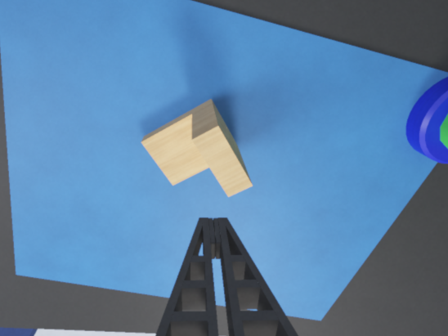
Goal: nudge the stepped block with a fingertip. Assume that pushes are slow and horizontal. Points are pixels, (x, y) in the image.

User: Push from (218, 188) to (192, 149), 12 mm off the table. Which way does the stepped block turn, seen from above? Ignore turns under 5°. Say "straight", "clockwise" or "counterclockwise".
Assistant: clockwise
